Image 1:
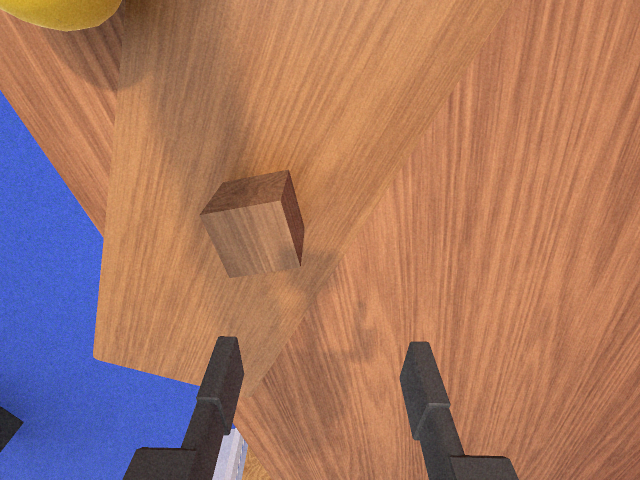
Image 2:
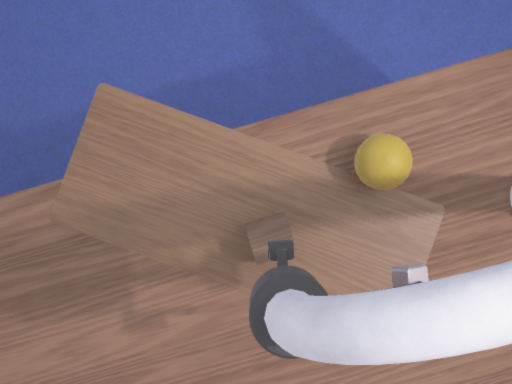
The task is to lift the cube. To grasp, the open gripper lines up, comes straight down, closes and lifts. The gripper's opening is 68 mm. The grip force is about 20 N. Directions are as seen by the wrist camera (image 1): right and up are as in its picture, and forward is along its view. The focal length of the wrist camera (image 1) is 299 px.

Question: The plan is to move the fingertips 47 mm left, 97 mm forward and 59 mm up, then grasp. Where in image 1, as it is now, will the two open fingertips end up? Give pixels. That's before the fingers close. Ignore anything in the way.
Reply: (211, 226) and (303, 228)

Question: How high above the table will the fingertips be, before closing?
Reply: 34 mm

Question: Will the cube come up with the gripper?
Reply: Yes.
